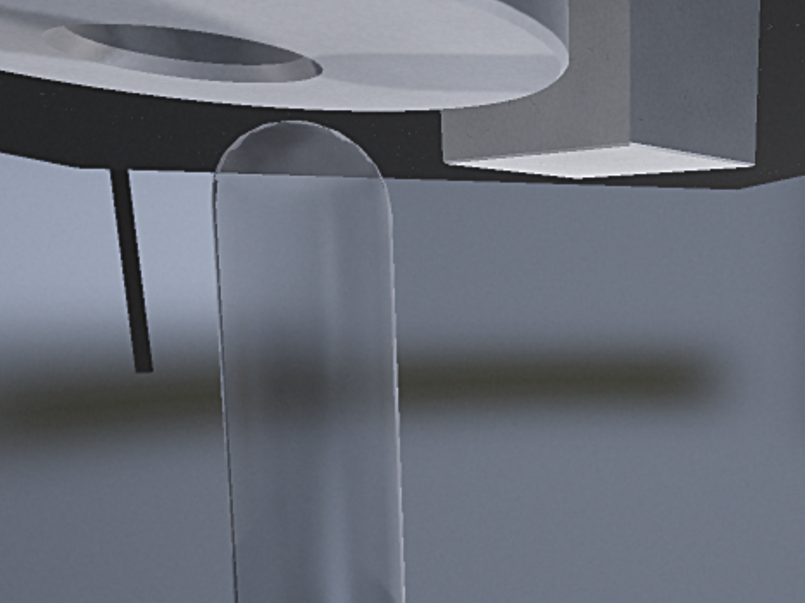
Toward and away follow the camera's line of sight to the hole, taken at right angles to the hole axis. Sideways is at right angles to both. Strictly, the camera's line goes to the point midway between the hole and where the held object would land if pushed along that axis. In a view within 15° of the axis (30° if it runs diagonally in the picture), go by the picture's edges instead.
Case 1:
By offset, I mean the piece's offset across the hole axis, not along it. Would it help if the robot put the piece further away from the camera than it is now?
No
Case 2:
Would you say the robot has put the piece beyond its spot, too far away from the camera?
Yes
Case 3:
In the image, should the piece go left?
Yes
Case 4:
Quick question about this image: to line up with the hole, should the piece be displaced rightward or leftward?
It should be displaced leftward.
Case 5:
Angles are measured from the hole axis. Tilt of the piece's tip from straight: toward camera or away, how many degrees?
Away, 6°
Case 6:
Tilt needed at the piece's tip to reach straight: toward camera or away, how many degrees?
Toward, 6°
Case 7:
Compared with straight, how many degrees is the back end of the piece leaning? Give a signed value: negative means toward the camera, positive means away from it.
-6°
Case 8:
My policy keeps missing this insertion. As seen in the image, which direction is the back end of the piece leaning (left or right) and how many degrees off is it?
Left, 2 degrees
